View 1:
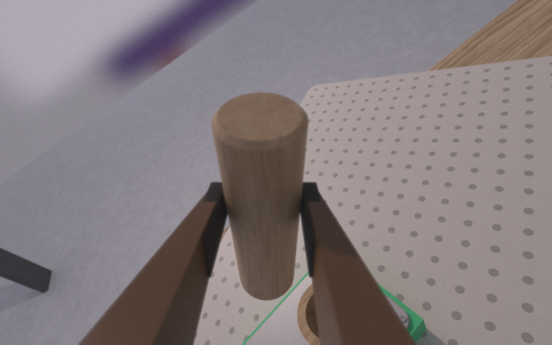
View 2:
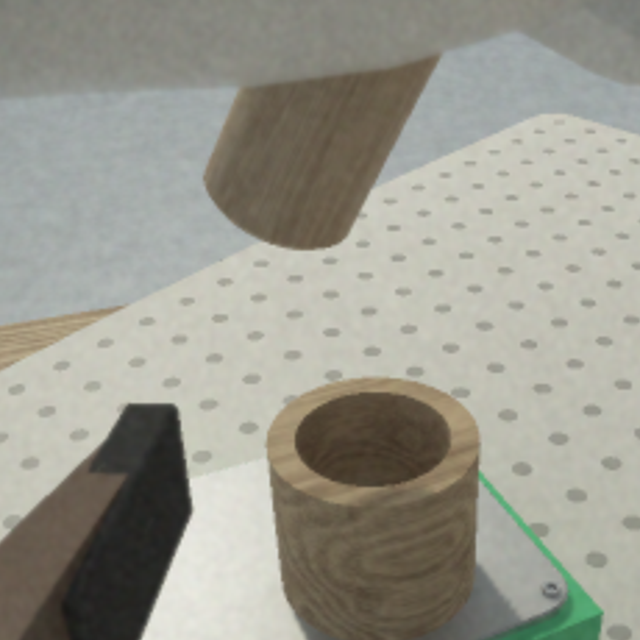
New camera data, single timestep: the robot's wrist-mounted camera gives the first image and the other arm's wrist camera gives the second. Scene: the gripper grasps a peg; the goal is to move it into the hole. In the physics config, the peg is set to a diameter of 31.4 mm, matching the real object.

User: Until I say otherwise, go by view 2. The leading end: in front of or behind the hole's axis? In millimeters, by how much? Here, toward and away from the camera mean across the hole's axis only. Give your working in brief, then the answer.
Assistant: View 2: leading end at (274, 206), hole at (372, 436)
View 1: leading end at (267, 274), hole at (329, 311)
Let g be the gap along the axis, d the offset away from view 2's camera, and s the offset to the right in view 2
s ≈ -17.7 mm
In view 2 it looks 45.9 mm out along the axis: 0.8 g + 0.6 d + 0.03 s = 45.9
In view 1 it looks 38.0 mm out along the axis: 0.4 g + 0.85 d - 0.33 s = 38.0
Solving: g = 45.8 mm, d = 16.3 mm
Final answer: behind, 16.3 mm
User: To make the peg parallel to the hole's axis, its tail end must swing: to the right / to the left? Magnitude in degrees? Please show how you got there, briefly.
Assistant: Leading end at (274, 206)
20 mm back along its center line: (313, 123)
If it were straight, that would be at (269, 112)
The difference has a component of 43.5 px to the right
At about 5.25 px/mm, that's 43.5 / 5.25 = 8.3 mm
Its tail end leans asin(8.3 / 20) = 25° that way, so its leading end points to the left
Final answer: left, 25°
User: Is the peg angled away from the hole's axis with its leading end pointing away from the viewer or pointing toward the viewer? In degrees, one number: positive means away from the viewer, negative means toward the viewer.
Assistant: +7
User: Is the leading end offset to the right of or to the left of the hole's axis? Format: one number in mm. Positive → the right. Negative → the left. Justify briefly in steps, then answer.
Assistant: Leading end at (274, 206), hole at (372, 436)
Gap along the axis ≈ 46.0 mm
Pushed straight in, it lands at (288, 397)
Its miss has a component of 82.3 px to the left
Scale that way ≈ 4.66 px/mm
Offset = 82.3 / 4.66 = 17.7 mm
Final answer: -17.7
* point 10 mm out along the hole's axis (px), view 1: (324, 306)
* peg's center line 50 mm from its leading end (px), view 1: (264, 224)
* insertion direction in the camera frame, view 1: [0.43, 0.63, 0.64]
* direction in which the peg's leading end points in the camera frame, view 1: [0.00, 0.72, 0.70]
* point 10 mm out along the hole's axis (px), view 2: (371, 397)
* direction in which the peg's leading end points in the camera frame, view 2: [-0.46, 0.72, 0.52]
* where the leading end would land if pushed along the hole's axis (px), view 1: (297, 301)
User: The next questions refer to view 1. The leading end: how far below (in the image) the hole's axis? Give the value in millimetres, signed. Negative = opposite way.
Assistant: -9.8
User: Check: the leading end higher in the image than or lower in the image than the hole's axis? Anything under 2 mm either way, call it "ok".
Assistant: higher
